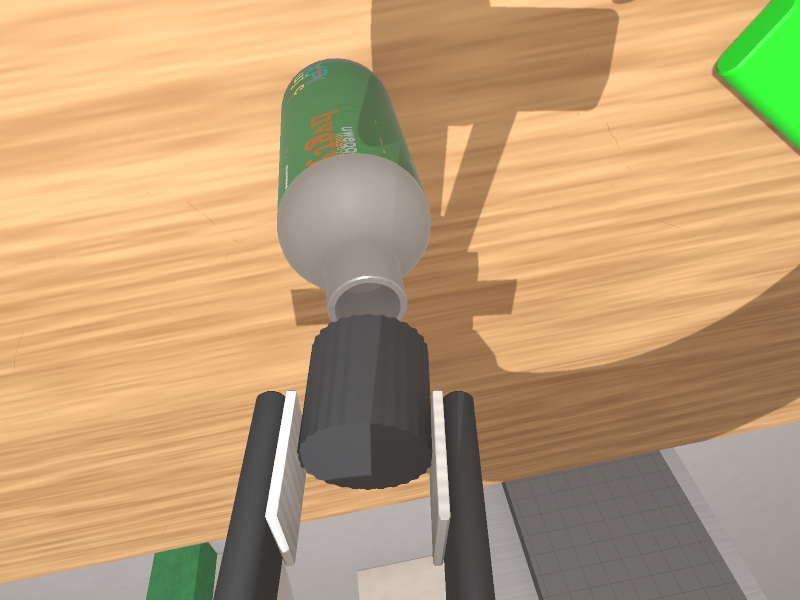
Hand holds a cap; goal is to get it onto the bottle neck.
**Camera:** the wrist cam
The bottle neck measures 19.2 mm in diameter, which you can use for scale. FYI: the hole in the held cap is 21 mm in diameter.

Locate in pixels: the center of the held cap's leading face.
(370,353)
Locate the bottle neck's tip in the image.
(368,308)
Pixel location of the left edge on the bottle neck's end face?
(327,315)
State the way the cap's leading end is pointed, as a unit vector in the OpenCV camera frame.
[0.00, -0.72, 0.70]
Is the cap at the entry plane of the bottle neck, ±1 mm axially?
No
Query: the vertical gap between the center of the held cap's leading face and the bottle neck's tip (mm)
13
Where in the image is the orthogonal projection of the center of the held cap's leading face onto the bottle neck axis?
(374,348)
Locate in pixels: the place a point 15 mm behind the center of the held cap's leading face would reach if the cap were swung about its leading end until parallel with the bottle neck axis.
(378,406)
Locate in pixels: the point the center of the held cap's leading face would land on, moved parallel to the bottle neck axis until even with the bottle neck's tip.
(364,313)
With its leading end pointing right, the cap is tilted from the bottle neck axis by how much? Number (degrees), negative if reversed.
9
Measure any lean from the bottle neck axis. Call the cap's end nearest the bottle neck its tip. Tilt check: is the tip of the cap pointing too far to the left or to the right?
right
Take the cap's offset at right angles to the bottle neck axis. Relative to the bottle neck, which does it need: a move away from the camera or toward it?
toward
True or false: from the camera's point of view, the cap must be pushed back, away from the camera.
False
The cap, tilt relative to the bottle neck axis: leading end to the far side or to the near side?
Near side
